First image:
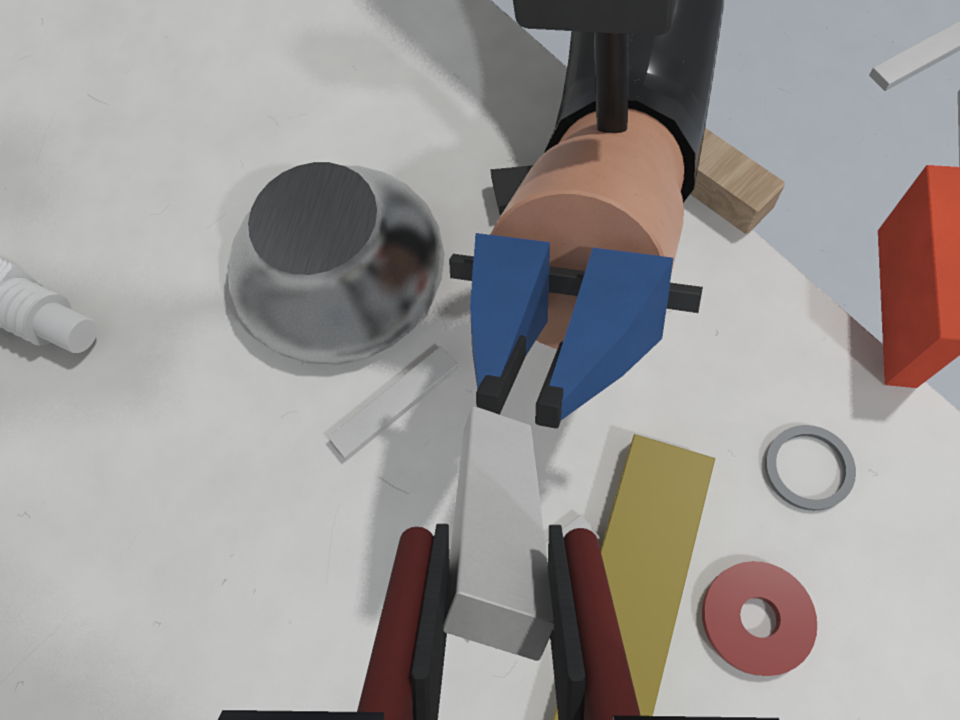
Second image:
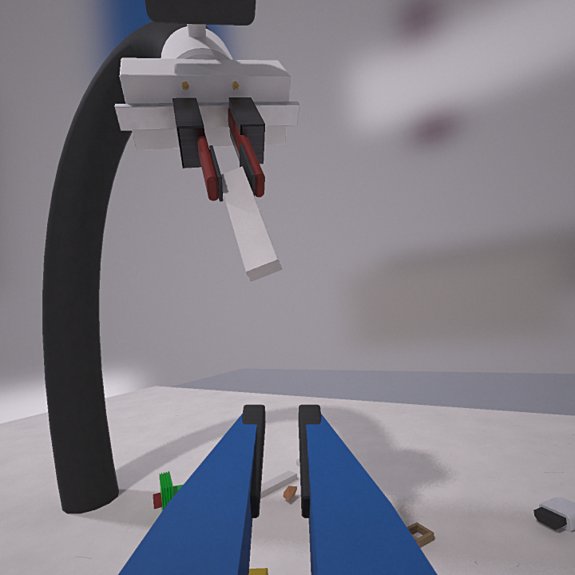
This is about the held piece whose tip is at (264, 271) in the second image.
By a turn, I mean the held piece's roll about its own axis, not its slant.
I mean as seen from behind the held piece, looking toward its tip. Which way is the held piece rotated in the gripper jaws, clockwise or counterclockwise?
clockwise
